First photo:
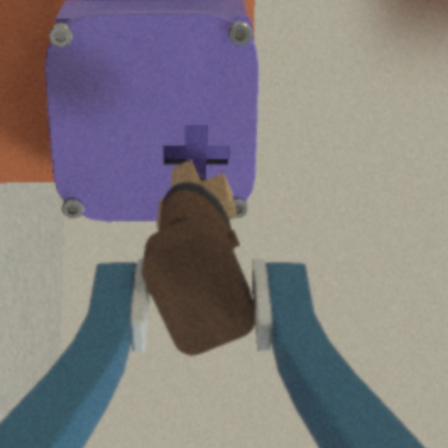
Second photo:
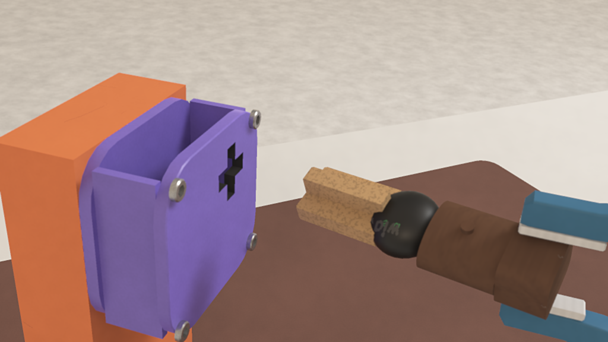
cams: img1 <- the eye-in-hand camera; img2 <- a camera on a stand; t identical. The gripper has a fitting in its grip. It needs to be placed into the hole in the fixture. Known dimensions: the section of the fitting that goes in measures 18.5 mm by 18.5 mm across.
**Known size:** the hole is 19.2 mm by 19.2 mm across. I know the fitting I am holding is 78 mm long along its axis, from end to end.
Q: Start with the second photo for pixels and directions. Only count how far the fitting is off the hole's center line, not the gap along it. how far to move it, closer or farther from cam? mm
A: farther, 1.5 mm
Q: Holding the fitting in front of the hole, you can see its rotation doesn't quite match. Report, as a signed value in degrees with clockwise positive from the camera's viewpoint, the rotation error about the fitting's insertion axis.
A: -23 degrees
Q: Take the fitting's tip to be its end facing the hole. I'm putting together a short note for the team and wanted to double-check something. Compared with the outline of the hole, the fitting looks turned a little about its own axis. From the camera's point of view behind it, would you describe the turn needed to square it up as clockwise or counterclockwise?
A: Clockwise
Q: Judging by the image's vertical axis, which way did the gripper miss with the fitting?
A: Down
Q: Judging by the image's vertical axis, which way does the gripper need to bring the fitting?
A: Up
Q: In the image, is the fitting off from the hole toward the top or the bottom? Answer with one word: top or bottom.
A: bottom
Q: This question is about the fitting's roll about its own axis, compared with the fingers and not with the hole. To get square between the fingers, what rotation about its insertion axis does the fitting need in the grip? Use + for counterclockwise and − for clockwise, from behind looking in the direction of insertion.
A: -23°
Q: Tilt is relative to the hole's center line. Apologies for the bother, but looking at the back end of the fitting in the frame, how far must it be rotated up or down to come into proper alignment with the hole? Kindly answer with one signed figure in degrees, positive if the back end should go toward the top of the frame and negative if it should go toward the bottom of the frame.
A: +6°
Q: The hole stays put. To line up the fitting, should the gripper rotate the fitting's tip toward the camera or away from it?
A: Rotate the tip 12° toward the camera.
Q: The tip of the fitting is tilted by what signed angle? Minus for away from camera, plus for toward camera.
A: -12°
